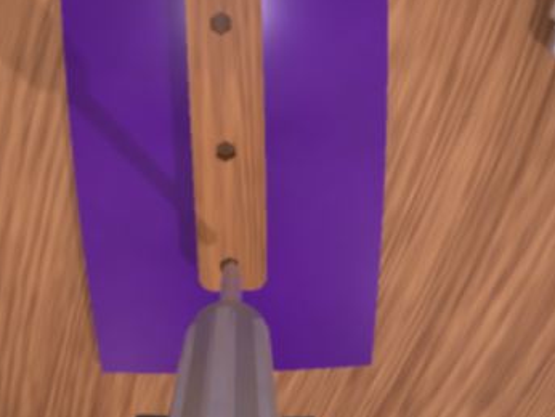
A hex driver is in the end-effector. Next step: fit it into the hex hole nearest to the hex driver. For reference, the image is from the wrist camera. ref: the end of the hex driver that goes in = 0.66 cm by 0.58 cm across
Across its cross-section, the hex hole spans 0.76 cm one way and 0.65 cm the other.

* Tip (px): (231, 270)
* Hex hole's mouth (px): (229, 266)
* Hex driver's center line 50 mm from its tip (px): (229, 329)
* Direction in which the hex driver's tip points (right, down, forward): [0.01, -0.14, 0.99]
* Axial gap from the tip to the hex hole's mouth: 11 mm
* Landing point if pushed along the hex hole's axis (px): (231, 257)
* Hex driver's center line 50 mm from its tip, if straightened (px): (231, 349)

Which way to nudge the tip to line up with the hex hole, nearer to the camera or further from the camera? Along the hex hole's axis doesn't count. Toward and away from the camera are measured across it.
Further

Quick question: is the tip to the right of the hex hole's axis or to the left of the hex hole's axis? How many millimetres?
Right, 1 mm

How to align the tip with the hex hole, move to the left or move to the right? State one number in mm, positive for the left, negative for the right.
1

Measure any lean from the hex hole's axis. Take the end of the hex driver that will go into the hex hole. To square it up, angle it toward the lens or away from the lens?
Toward the lens

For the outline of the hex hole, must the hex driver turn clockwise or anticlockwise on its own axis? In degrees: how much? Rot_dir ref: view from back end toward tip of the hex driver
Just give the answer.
Anticlockwise, 3°
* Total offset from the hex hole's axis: 4 mm
